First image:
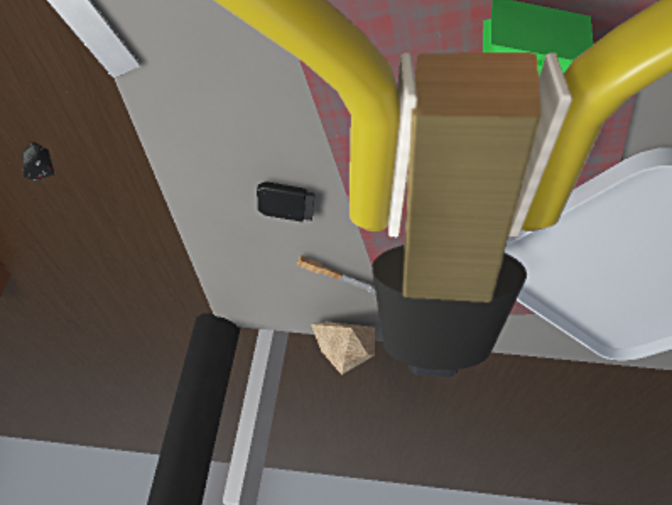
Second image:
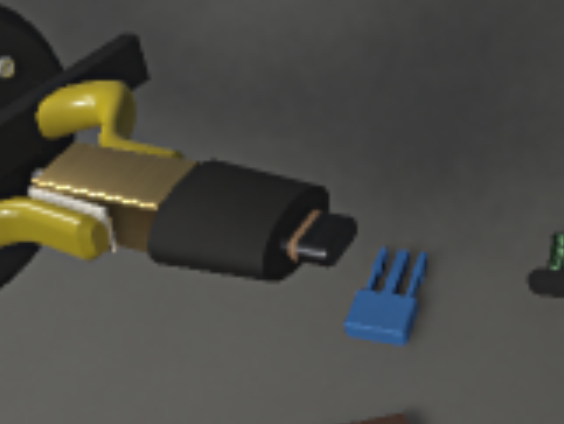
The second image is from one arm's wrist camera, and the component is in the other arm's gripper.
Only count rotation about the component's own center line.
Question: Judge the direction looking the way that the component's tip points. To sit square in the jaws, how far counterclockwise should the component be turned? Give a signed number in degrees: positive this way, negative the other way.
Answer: 7.7

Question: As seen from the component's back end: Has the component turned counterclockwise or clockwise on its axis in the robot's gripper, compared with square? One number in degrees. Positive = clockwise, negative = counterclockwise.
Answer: 7.7

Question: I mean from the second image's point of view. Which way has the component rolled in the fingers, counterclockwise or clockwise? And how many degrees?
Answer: counterclockwise, 7.7°
